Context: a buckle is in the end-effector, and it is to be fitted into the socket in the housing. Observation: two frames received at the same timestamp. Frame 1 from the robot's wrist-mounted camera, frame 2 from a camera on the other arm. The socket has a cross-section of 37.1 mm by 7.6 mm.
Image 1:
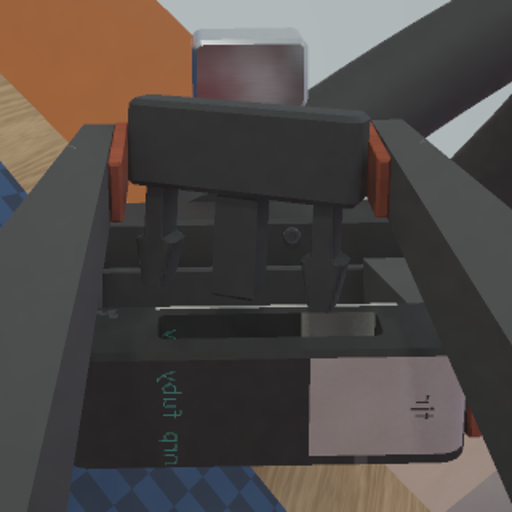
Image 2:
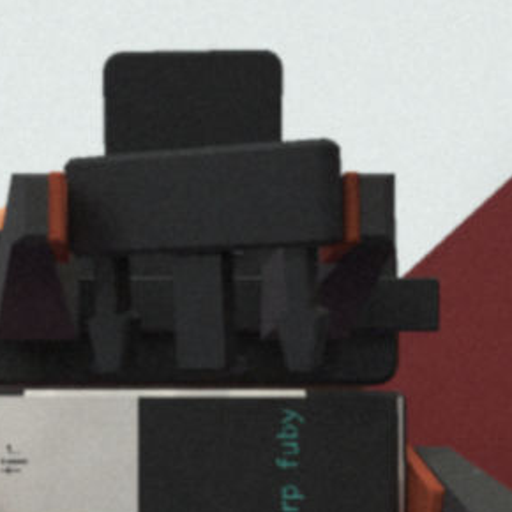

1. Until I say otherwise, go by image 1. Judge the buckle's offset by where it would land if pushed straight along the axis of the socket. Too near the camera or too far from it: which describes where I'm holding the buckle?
Too far from it.

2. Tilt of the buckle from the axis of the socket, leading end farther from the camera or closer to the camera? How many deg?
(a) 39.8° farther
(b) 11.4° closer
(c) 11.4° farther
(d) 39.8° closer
b

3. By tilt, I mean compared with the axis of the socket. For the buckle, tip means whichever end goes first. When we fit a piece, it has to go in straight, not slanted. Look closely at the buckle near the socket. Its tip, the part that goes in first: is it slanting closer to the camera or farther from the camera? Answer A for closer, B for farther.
A

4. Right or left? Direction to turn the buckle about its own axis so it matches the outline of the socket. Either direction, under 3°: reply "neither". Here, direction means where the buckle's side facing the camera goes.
Right

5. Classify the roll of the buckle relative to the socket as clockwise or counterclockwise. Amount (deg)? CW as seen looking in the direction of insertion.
21.0° clockwise

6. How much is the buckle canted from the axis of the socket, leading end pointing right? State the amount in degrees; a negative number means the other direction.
-2.4

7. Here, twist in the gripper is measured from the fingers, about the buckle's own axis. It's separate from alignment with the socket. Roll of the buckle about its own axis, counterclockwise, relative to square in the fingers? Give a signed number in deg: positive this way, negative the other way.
-20.7
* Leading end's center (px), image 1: (238, 293)
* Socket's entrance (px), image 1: (269, 325)
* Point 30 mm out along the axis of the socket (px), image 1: (270, 156)
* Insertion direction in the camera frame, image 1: [0.01, 0.96, 0.27]
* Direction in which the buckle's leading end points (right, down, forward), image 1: [-0.04, 1.00, 0.08]
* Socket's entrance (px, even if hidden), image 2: (174, 392)
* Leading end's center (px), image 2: (208, 368)
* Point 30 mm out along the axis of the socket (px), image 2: (173, 200)
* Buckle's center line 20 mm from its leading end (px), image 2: (202, 234)
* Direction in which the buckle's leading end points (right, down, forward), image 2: [0.05, 0.99, 0.14]
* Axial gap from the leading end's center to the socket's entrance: 3.5 mm
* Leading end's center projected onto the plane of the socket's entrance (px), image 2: (208, 391)
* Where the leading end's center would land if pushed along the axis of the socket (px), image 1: (238, 311)
